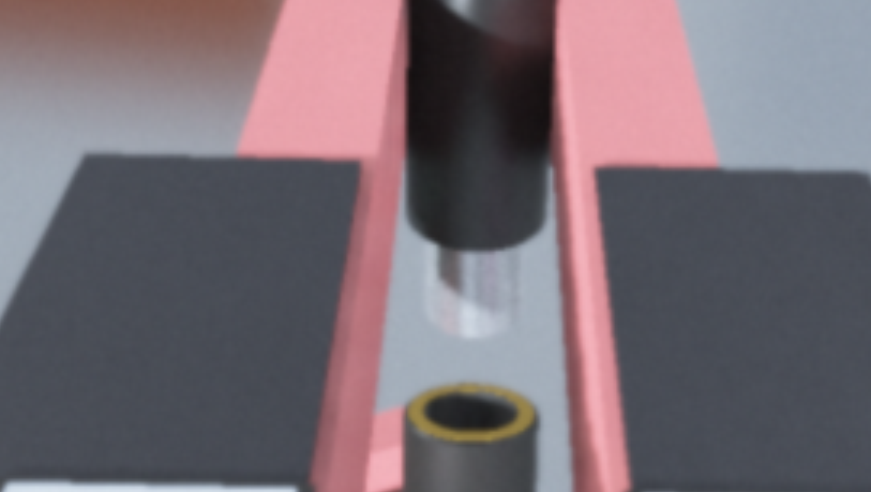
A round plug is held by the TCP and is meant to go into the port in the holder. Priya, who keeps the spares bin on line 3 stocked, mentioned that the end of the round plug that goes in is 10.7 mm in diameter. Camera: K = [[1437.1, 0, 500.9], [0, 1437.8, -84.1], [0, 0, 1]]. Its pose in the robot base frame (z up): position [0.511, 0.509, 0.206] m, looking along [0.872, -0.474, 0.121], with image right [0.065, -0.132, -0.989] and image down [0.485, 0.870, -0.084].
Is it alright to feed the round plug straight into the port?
Not yet. Tilt the round plug's rear end 16° to the far side, pivoting on its tip. Move the round plug 2 mm to the far side. Then push it straight in.

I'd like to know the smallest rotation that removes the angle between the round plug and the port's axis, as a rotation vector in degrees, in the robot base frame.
[-1, 2, 16]

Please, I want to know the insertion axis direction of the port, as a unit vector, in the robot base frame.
[0.58, 0.82, -0.04]

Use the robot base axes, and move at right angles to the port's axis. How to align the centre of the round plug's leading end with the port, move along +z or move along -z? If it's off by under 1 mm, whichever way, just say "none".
none

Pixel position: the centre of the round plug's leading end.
(473, 318)

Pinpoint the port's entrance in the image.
(471, 411)

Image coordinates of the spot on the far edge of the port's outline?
(471, 390)

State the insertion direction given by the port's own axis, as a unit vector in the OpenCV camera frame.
[-0.03, 0.99, 0.11]

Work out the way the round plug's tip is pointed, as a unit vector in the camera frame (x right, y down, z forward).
[-0.03, 0.93, 0.37]

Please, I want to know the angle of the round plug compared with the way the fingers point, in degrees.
90

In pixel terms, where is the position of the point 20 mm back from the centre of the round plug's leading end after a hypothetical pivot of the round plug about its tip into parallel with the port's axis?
(478, 141)

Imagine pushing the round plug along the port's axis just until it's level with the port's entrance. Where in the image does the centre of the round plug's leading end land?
(471, 418)
